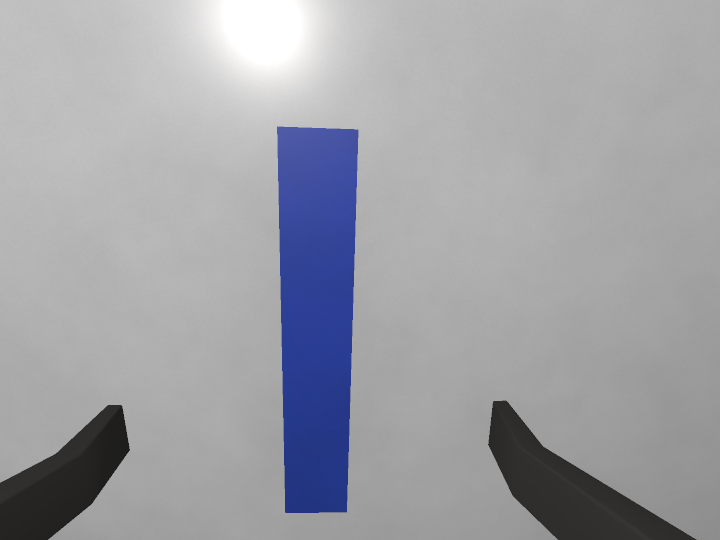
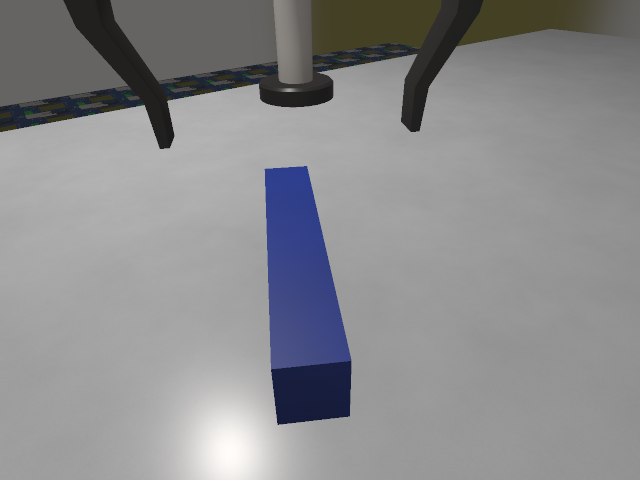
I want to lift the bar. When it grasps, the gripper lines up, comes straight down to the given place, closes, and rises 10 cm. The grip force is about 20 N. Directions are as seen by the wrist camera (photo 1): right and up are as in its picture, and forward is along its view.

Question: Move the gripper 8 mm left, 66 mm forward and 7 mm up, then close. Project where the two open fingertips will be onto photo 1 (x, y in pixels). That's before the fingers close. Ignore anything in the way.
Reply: [191, 356] and [426, 354]

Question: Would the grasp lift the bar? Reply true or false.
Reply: true
